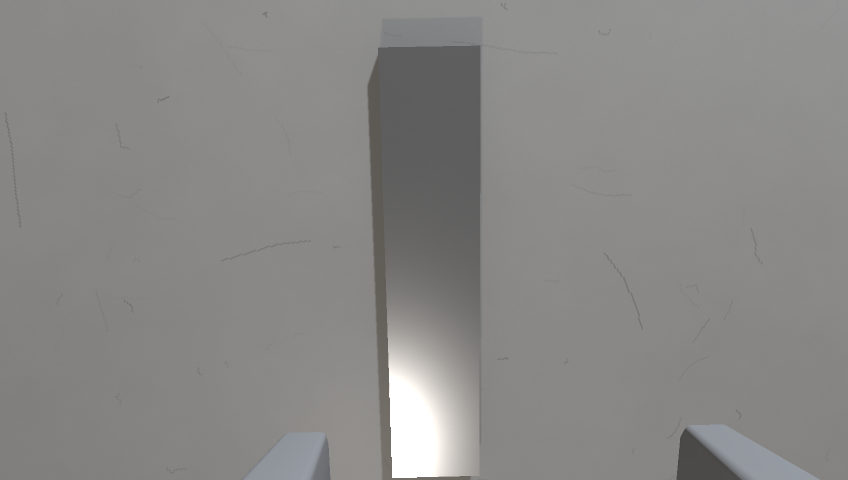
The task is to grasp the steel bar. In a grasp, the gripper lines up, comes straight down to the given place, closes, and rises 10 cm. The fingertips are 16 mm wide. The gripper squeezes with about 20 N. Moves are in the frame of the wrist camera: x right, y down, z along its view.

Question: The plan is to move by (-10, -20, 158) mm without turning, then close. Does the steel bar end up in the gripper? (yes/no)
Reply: yes
